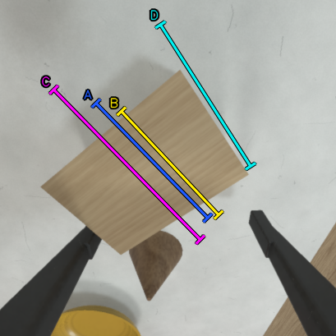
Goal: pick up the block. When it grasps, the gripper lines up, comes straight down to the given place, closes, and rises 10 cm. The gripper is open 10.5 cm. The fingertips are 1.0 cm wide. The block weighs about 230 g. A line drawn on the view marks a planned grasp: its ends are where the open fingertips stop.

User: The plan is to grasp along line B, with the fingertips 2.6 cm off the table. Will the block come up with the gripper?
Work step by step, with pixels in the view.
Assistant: Open fingertips: (121, 111) and (218, 214)
Way in: clear.
The fingers overlap it by 3.7 cm from their tips.
Width at the pads: 6.2 cm
Once gripped, the pads press on it about 5° from head-on.
Weight: about 230 g
Center of mass: (151, 161), 0.7 cm horizontally from the middle of where it's gripped
The pads can hold that.
Answer: Yes.
